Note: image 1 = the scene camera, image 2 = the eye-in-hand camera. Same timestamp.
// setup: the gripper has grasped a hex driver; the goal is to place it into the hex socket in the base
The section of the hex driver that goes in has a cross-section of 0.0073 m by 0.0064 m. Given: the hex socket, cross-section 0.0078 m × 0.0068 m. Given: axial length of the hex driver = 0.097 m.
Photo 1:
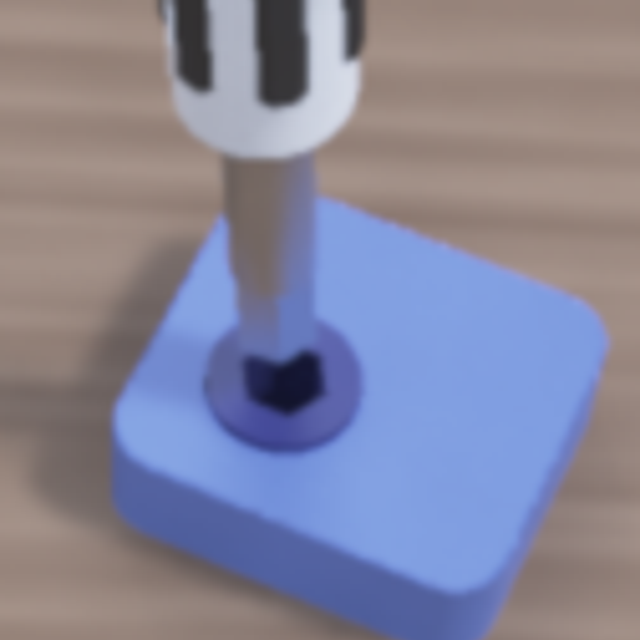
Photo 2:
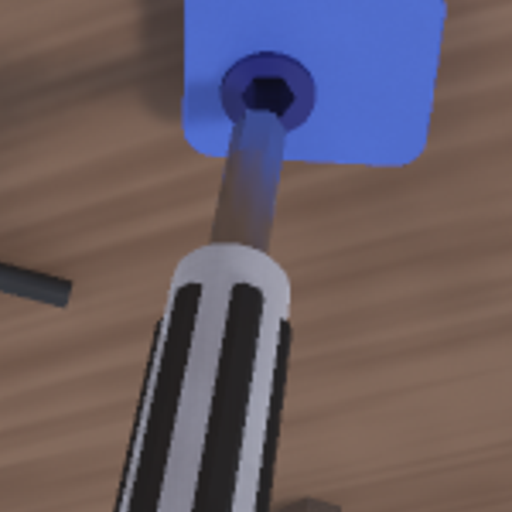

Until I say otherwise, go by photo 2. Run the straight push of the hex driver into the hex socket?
Not yet. Swing the hex driver's back end 5° right, pivoting on its leading end. Move the hex driver 1.1 mm right. Then slide it straight in.
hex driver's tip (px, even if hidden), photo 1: (275, 329)
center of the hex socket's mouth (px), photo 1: (284, 377)
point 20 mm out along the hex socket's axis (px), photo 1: (299, 246)
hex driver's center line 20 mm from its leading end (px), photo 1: (269, 187)
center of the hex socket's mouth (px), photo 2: (268, 97)
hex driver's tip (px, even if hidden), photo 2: (259, 128)
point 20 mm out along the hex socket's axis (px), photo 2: (267, 181)
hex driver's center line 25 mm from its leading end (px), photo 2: (239, 243)
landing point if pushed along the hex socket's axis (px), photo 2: (260, 99)
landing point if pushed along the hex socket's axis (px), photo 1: (270, 375)
